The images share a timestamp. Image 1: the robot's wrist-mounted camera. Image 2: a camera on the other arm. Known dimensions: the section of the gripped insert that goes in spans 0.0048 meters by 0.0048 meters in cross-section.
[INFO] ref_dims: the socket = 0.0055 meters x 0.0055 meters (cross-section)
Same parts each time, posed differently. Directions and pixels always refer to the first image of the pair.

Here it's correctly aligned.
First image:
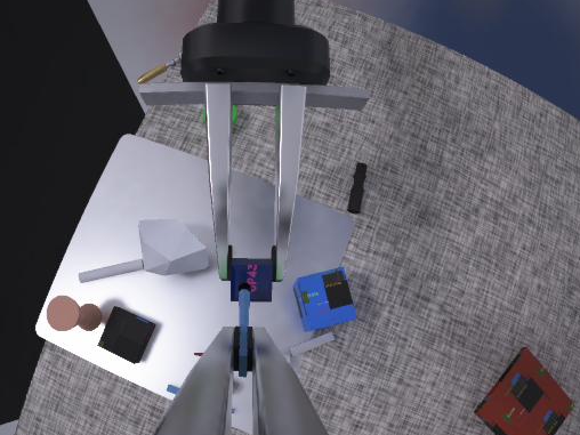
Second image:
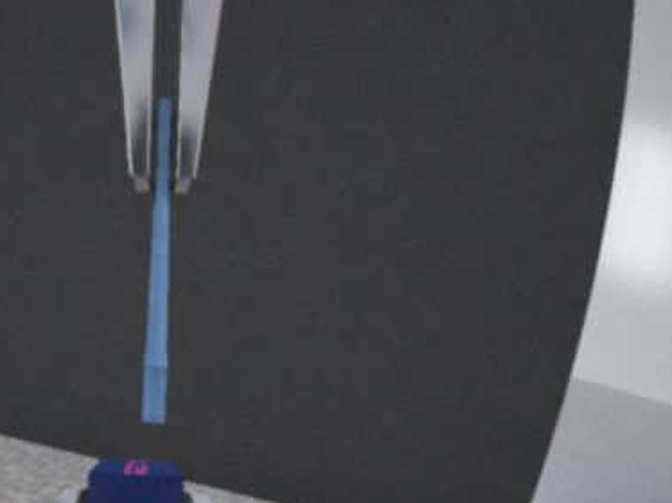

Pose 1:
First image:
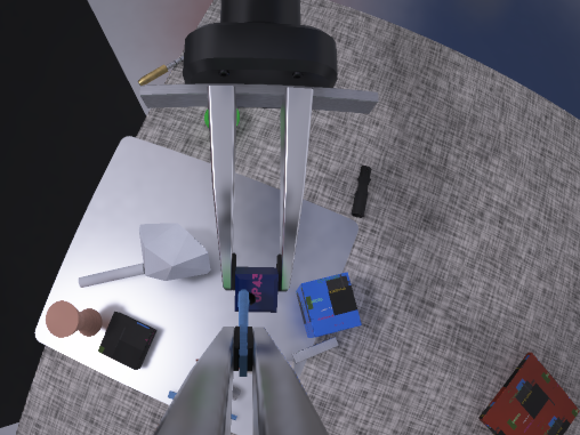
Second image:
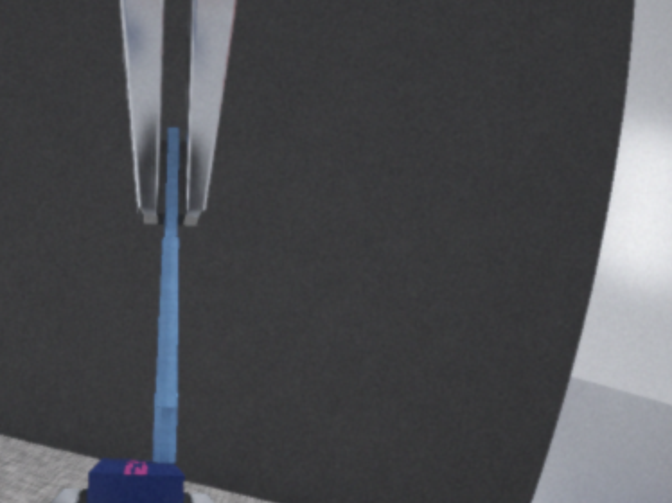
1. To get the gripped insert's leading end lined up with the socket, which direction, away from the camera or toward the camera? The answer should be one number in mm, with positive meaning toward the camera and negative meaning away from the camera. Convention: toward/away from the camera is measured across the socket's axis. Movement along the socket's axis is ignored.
-2.2
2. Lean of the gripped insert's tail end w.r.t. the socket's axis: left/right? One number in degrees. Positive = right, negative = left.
0
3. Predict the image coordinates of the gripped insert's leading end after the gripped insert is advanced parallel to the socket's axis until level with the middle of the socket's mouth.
[243, 294]
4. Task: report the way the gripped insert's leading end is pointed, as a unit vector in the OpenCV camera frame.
[0.00, -0.32, 0.95]
